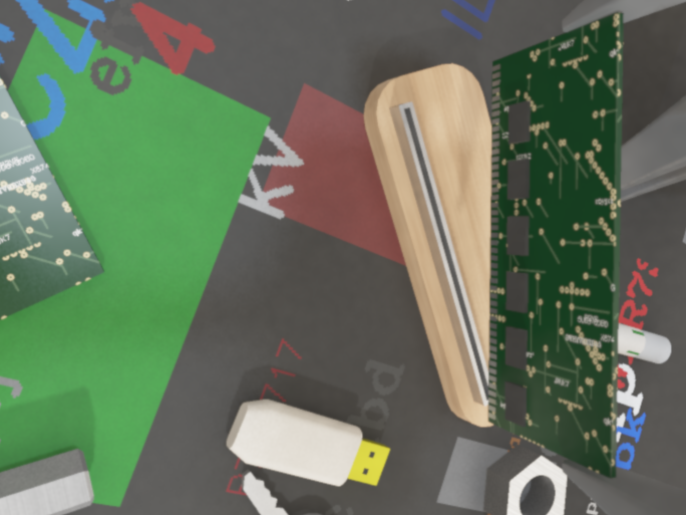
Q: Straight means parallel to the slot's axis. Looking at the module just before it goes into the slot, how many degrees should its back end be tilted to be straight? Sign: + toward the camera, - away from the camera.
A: -5°
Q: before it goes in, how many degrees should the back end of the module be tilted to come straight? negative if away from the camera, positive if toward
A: -5°
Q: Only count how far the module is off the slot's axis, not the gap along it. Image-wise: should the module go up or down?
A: Down
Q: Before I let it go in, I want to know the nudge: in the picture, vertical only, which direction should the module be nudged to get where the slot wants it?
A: Down
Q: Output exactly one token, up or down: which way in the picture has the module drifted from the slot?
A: up
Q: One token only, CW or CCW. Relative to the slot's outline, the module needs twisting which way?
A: CCW
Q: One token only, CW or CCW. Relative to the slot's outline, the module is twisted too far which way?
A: CW
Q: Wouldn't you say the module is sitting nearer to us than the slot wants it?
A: Yes
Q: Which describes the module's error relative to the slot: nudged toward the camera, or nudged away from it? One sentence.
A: It's nudged toward the camera.
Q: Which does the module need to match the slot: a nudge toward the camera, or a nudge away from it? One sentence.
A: It needs a nudge away from the camera.
